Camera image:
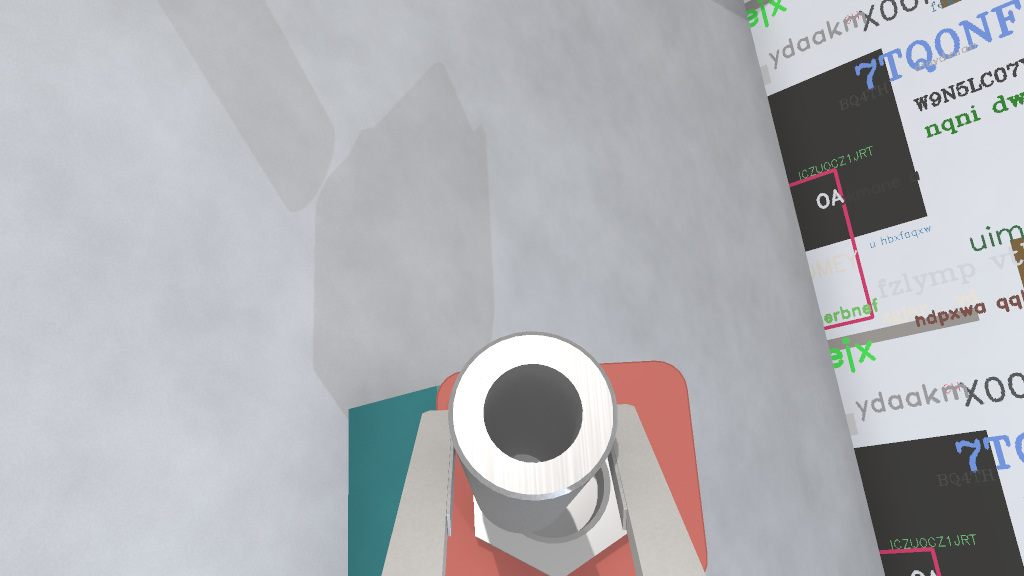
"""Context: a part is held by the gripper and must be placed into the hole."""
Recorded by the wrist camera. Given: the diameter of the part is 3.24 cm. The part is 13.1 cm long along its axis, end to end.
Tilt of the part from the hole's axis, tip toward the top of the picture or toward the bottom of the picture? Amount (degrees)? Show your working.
Tip at (521, 482)
50 mm back along its center line: (524, 464)
If it were straight, that would be at (524, 464)
The difference has a component of 0.0 px toward the top of the picture
At about 3.64 px/mm, that's 0.0 / 3.64 = 0.0 mm
Its rear end leans asin(0.0 / 50) = 0° that way
=> 0 deg

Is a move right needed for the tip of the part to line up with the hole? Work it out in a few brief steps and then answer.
Tip at (521, 482), hole at (552, 483)
Gap along the axis ≈ 24.2 mm
Pushed straight in, it lands at (520, 489)
Its miss has a component of 32.1 px left
Scale that way ≈ 2.78 px/mm
Offset = 32.1 / 2.78 = 11.5 mm
=> yes

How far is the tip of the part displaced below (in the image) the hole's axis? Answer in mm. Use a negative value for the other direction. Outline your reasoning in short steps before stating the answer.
Tip at (521, 482), hole at (552, 483)
Gap along the axis ≈ 24.2 mm
Pushed straight in, it lands at (520, 489)
Its miss has a component of 6.2 px toward the bottom of the picture
Scale that way ≈ 2.84 px/mm
Offset = 6.2 / 2.84 = 2.2 mm
=> 2.2
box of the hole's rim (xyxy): [501, 431, 604, 537]
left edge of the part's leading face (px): (473, 482)
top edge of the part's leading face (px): (521, 434)
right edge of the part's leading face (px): (570, 482)
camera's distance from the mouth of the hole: 32.1 cm
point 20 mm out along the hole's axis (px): (555, 477)
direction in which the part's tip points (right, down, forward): [-0.01, 0.32, 0.95]
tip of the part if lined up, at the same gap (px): (556, 476)
